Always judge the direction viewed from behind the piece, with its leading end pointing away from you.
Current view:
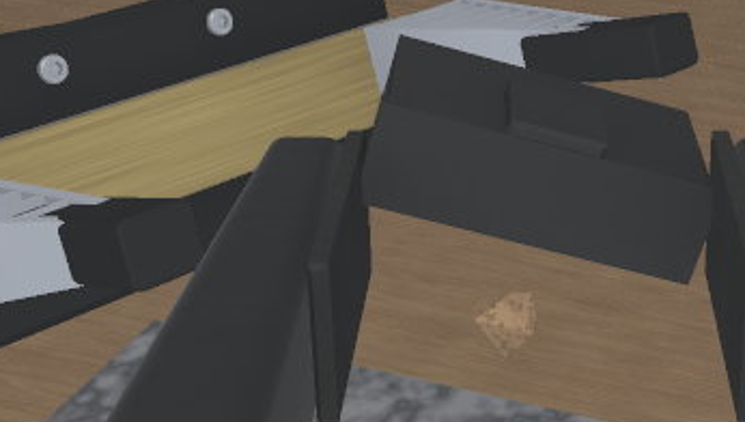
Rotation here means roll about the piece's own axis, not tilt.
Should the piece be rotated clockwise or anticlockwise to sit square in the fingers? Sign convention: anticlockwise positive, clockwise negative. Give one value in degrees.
17
